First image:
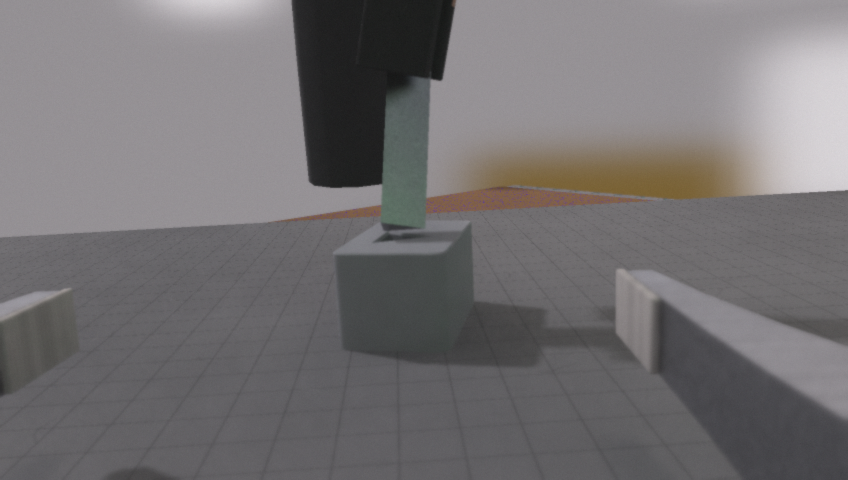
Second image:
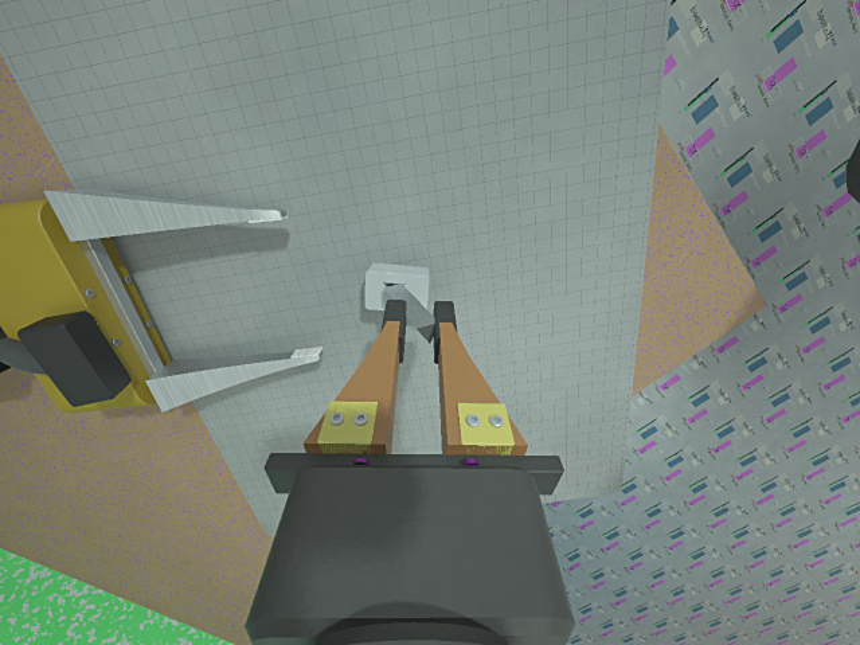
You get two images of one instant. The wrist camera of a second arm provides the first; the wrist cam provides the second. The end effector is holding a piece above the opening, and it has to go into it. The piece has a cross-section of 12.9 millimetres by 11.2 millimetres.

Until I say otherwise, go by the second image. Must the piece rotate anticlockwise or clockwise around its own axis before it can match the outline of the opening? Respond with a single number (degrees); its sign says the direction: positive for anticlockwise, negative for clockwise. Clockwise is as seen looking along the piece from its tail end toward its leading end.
-12
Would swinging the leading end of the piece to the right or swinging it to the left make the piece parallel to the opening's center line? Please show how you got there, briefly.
Leading end at (393, 290)
50 mm back along its center line: (418, 320)
If it were straight, that would be at (385, 319)
The difference has a component of 32.2 px to the right
At about 1.85 px/mm, that's 32.2 / 1.85 = 17.4 mm
Its tail end leans asin(17.4 / 50) = 20° that way, so its leading end points to the left
Answer: right
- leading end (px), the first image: (396, 227)
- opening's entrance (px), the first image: (397, 236)
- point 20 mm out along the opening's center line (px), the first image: (393, 159)
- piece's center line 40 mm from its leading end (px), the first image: (402, 80)
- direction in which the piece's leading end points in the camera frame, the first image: [-0.03, 0.99, -0.16]
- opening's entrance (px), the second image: (393, 289)
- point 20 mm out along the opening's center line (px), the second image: (391, 299)
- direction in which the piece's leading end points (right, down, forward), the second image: [-0.37, -0.40, 0.84]
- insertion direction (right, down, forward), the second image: [-0.02, -0.40, 0.92]
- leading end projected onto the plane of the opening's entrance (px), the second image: (393, 289)
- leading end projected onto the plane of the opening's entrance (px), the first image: (397, 236)
